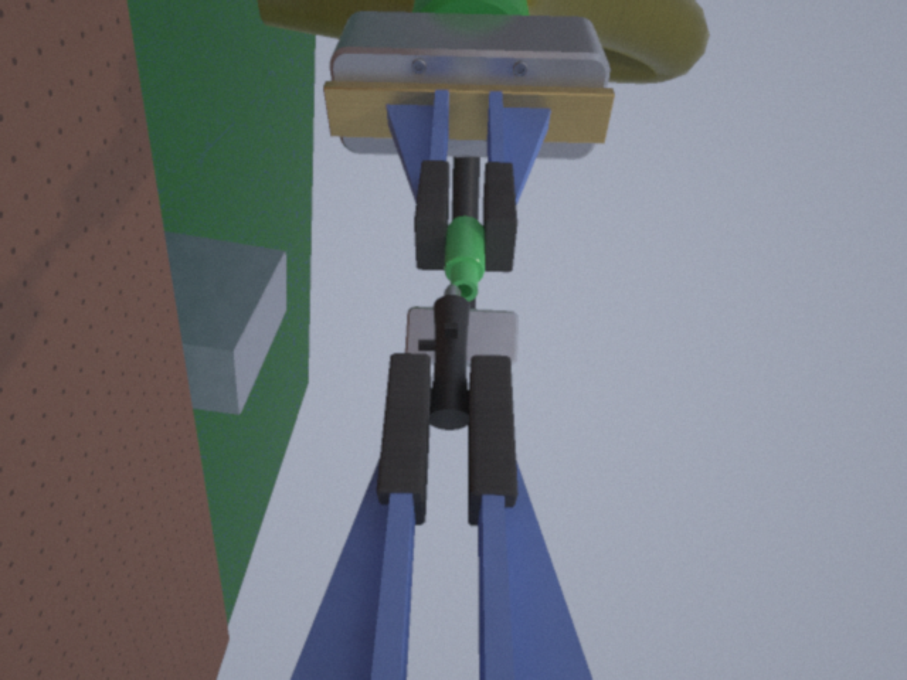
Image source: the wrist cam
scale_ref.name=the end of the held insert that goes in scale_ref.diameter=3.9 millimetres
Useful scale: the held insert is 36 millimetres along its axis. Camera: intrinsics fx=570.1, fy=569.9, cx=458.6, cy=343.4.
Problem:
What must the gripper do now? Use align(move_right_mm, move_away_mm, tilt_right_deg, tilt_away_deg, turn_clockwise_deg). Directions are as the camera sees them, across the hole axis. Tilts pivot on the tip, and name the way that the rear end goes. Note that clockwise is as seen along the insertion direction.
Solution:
align(2.8, 1.3, -1, -7, 0)
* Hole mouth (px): (464, 291)
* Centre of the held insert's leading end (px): (452, 287)
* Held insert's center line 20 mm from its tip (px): (450, 356)
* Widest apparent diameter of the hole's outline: 18 px
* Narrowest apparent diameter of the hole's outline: 14 px
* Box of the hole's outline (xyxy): [454, 284, 473, 297]
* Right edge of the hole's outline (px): (473, 291)
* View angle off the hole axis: 41°
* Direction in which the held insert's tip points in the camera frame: [0.01, -0.80, 0.59]
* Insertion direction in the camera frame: [0.02, -0.73, 0.68]
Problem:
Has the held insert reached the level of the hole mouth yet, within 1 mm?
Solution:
Yes
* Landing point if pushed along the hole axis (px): (452, 286)
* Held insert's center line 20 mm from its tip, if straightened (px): (449, 349)
